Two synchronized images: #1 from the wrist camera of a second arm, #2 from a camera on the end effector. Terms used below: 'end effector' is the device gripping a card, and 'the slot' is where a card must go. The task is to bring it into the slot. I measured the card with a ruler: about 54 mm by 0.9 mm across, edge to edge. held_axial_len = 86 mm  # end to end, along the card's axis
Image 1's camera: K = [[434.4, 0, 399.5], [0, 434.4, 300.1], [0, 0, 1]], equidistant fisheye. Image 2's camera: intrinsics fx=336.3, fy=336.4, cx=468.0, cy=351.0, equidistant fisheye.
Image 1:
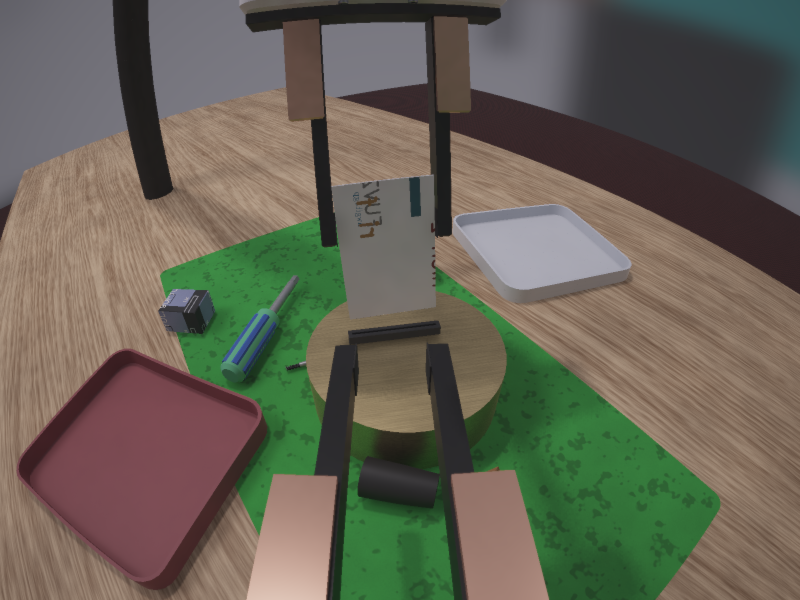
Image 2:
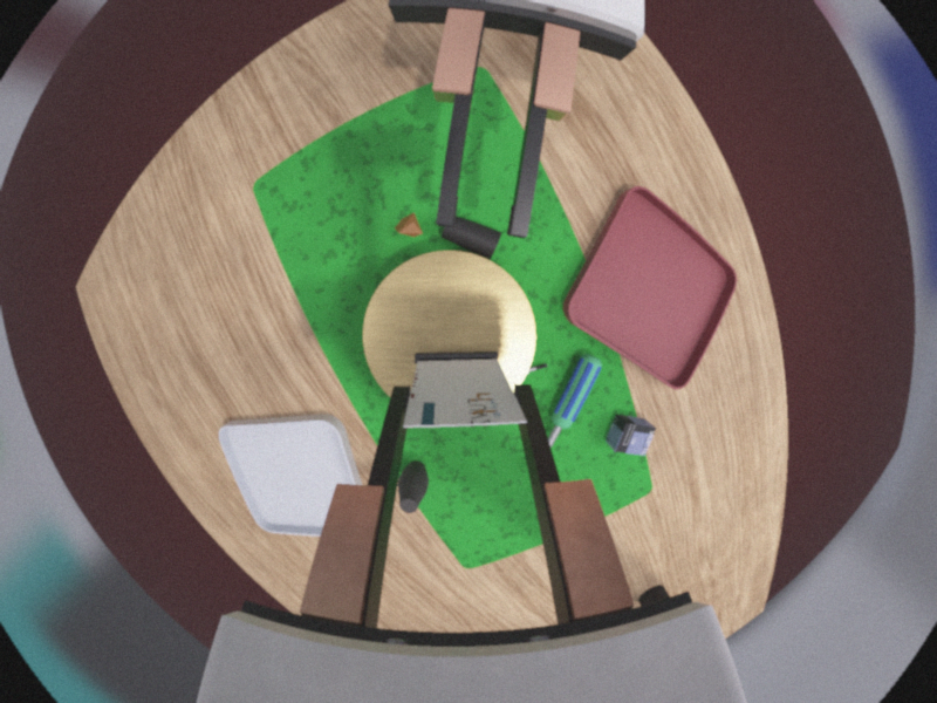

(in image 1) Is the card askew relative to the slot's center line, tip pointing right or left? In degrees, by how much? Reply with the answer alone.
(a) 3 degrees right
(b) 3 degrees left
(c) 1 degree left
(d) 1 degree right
a

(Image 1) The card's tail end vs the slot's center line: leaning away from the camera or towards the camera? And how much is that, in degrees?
away, 4 degrees

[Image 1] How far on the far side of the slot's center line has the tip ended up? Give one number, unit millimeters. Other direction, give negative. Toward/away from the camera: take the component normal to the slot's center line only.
-2.8

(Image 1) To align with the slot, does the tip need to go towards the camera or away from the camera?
away

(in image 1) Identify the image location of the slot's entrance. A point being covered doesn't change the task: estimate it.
[394, 328]

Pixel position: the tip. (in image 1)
[393, 313]

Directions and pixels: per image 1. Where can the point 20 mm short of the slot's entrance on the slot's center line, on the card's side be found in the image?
[394, 304]

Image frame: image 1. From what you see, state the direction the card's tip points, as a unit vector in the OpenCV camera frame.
[0.05, 0.82, 0.57]

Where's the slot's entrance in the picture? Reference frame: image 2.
[456, 359]

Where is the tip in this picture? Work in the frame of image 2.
[457, 360]

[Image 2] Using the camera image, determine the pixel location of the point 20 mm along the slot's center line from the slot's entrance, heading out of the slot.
[456, 366]

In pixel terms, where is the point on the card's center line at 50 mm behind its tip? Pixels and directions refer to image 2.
[461, 391]

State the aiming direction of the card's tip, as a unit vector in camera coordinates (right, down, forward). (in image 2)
[-0.07, -0.30, 0.95]

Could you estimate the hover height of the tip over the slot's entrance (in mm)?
15.6 mm

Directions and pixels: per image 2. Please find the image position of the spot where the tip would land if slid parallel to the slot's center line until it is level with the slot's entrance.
[458, 355]

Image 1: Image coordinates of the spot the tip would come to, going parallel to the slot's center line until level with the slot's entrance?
[393, 331]
